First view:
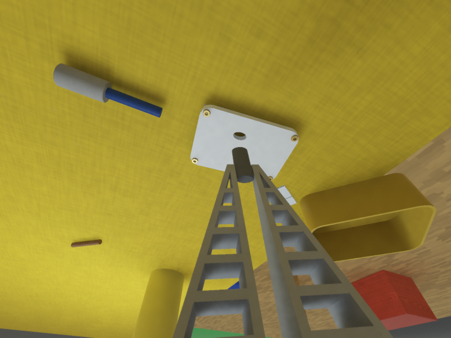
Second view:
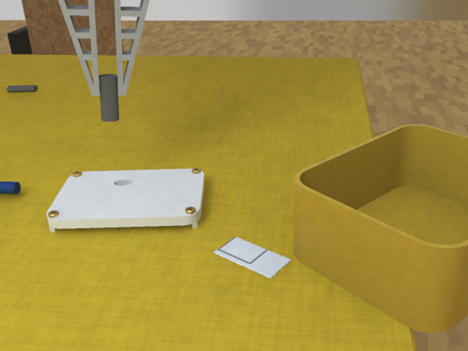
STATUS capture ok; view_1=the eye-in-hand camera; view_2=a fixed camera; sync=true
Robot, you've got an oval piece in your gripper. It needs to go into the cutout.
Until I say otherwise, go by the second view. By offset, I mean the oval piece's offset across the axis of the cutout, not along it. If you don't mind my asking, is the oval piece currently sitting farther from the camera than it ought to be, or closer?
farther
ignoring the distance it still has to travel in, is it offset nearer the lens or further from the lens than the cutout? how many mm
further from the lens, 12.5 mm
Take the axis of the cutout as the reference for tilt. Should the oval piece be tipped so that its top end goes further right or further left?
left
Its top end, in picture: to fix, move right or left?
left
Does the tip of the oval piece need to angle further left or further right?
Further right
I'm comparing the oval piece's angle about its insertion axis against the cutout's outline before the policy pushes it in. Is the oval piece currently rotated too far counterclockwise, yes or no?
Yes.
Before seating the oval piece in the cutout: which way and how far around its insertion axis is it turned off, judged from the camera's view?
counterclockwise 13°
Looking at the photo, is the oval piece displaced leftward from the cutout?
Yes
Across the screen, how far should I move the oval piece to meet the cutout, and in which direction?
2.3 mm to the right
